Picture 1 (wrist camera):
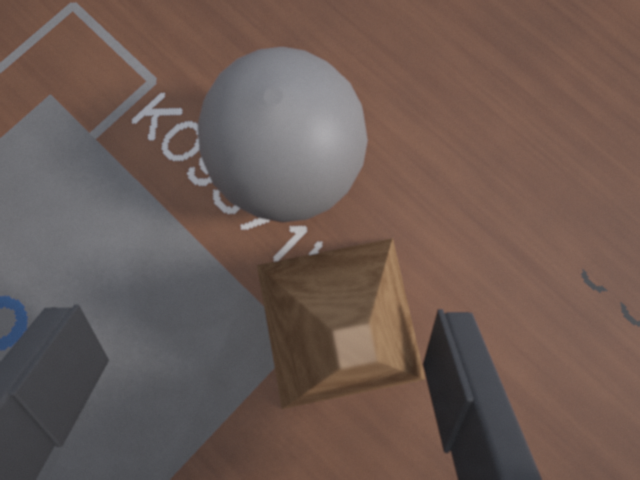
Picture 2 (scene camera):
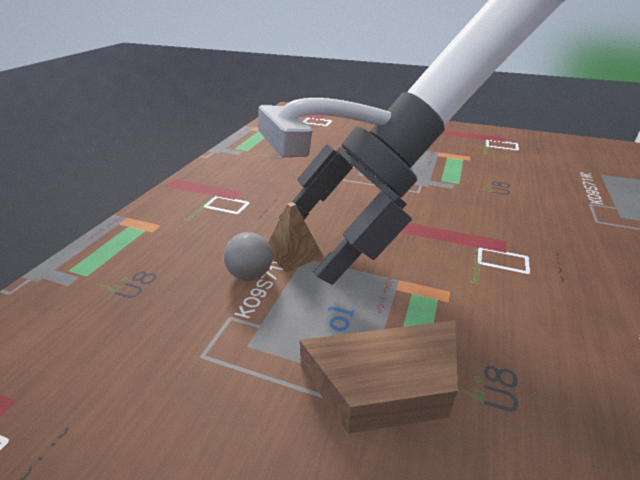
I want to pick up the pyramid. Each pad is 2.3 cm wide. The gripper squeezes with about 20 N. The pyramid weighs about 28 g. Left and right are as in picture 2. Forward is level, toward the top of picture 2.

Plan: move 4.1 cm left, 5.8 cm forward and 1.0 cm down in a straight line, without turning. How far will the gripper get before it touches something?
About 4.6 cm
